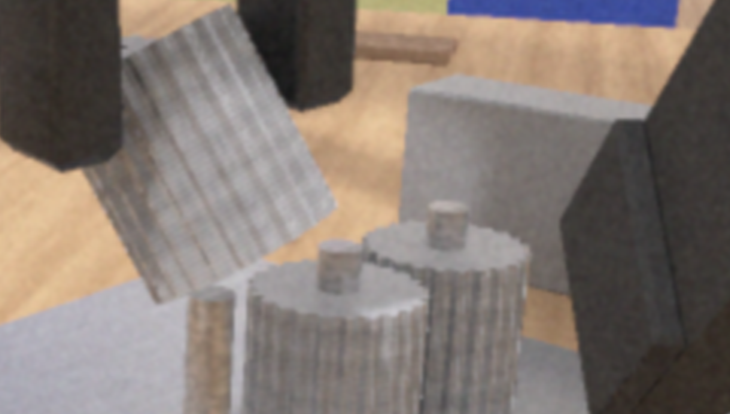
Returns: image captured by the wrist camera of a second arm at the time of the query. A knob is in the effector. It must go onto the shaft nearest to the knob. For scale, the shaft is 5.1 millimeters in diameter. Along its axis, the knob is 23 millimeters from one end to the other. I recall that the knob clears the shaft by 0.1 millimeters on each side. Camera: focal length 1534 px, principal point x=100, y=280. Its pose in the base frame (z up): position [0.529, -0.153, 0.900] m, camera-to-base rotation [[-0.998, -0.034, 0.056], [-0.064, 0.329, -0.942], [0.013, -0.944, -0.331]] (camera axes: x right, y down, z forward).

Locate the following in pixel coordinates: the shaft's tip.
x=211, y=293
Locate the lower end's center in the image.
x=245, y=253
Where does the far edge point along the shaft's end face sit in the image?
x=211, y=285
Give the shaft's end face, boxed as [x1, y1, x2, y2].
[186, 285, 235, 301]
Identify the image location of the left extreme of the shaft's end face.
x=186, y=292
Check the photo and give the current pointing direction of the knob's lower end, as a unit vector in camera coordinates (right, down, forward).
[0.48, 0.87, 0.08]
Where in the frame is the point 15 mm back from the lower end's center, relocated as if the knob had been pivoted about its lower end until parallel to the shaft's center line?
x=252, y=107
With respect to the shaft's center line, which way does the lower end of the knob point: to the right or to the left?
right
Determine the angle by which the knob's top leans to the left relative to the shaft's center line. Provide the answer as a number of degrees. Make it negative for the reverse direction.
31
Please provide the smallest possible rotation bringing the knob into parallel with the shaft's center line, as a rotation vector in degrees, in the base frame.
[-11, -31, 0]
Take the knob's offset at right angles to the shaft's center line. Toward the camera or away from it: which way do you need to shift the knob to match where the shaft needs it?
Away
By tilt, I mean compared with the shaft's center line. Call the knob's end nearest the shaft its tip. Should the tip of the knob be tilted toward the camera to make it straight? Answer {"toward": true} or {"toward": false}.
{"toward": false}
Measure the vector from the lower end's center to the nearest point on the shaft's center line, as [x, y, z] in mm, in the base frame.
[3.2, -4.0, 0.0]
